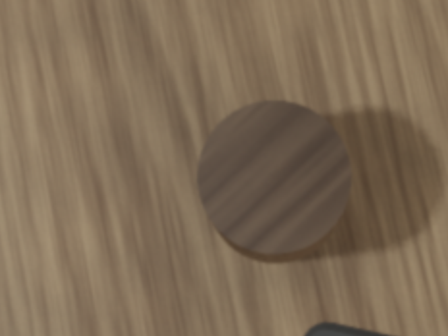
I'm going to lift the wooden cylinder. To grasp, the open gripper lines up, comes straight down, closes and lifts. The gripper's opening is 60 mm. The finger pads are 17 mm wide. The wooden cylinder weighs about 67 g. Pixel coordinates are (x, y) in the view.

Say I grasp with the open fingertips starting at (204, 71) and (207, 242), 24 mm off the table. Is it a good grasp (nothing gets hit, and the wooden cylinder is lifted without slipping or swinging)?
No
